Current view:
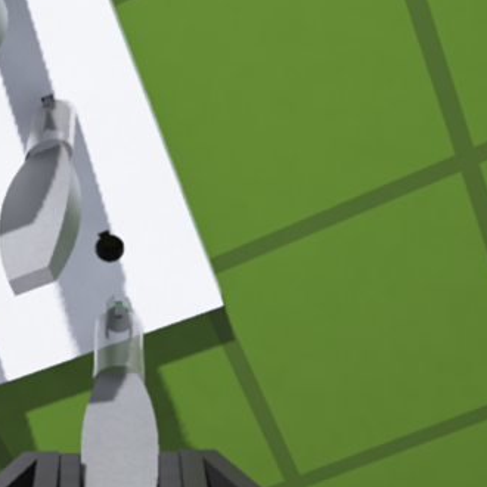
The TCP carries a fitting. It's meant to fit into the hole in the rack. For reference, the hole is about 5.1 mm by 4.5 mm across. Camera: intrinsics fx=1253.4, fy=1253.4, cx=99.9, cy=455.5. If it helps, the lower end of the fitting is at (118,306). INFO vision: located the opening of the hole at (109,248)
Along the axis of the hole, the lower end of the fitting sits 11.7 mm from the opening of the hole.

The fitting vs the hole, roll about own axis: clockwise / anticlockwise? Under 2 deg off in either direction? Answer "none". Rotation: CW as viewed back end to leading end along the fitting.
Clockwise

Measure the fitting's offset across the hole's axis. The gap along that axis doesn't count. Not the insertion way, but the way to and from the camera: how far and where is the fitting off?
4.4 mm too far from the camera

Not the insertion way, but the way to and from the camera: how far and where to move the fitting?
4.4 mm closer to the camera

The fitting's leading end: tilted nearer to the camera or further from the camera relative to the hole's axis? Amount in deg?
2.6 deg further

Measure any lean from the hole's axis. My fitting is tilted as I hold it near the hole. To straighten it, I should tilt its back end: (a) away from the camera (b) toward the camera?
a

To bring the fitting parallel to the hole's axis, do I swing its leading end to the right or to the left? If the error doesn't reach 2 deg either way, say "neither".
neither

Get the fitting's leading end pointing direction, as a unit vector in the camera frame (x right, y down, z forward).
[0.01, -0.49, 0.87]

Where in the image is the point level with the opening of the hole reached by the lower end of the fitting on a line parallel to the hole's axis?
(118,274)
